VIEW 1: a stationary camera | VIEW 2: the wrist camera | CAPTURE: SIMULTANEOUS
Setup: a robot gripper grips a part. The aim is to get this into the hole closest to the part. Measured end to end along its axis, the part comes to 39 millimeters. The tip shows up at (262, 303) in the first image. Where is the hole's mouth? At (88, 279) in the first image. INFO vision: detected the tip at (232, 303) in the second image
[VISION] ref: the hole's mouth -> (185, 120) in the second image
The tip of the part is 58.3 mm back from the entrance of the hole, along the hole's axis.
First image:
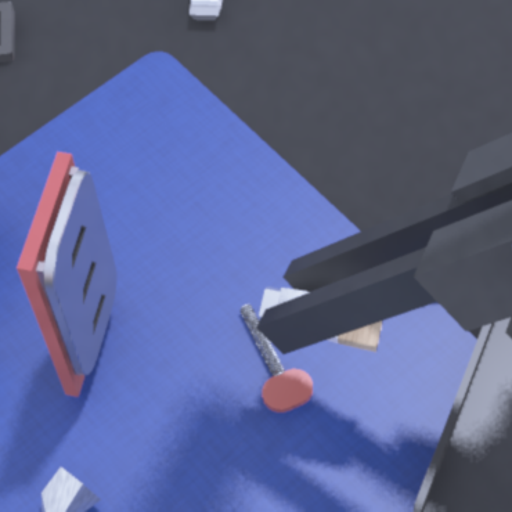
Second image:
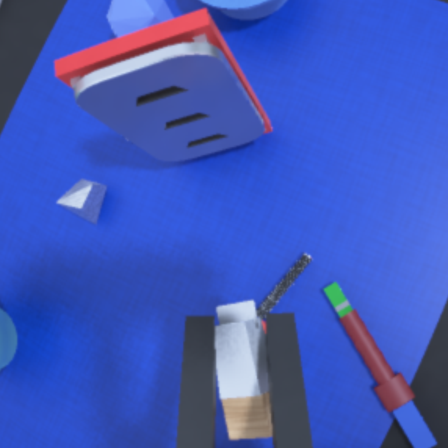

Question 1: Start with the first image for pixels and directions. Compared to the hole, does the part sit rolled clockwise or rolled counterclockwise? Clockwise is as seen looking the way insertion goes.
counterclockwise
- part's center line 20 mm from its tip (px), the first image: (322, 316)
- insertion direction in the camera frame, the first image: [-0.97, -0.15, 0.18]
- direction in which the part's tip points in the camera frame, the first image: [-0.97, -0.20, 0.16]
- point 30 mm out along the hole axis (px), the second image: (204, 212)
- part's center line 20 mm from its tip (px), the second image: (245, 370)
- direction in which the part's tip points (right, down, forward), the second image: [-0.19, -0.95, 0.24]
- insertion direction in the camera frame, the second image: [-0.21, -0.94, 0.28]
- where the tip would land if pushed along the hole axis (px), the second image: (193, 118)
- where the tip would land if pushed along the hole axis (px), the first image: (91, 272)
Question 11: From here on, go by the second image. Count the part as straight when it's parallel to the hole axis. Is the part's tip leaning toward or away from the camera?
It's leaning toward the camera.
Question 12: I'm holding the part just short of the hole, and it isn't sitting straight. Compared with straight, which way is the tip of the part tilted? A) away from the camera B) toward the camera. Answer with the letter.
B
